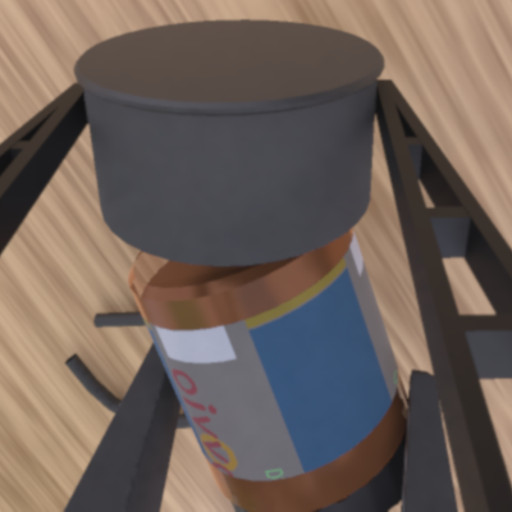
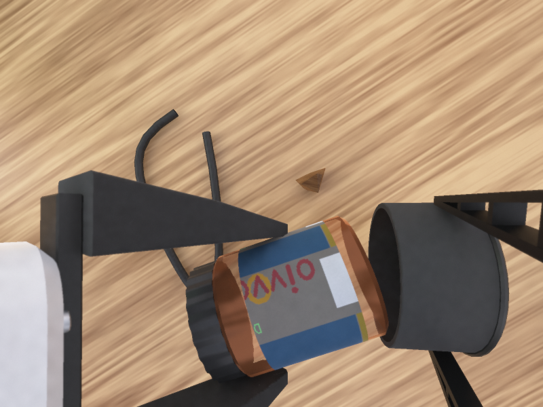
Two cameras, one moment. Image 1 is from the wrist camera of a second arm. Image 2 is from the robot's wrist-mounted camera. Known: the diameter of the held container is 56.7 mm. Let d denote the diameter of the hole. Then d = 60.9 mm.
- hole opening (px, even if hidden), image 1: (238, 189)
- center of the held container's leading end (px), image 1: (234, 227)
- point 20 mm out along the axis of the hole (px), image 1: (241, 256)
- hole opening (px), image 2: (381, 272)
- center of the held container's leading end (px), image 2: (361, 271)
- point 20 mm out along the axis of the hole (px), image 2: (338, 271)
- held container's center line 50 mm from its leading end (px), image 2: (261, 304)
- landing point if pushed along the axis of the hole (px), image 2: (382, 271)
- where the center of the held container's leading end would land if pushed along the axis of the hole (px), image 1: (232, 194)

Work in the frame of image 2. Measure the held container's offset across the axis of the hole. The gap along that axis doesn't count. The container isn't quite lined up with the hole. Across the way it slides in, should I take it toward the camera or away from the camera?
away

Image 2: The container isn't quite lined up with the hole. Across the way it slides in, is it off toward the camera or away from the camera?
toward

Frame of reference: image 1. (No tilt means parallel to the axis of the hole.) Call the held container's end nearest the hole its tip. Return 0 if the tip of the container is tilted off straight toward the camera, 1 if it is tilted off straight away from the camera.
1

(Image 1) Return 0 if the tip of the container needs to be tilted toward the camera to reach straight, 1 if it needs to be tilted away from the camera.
0
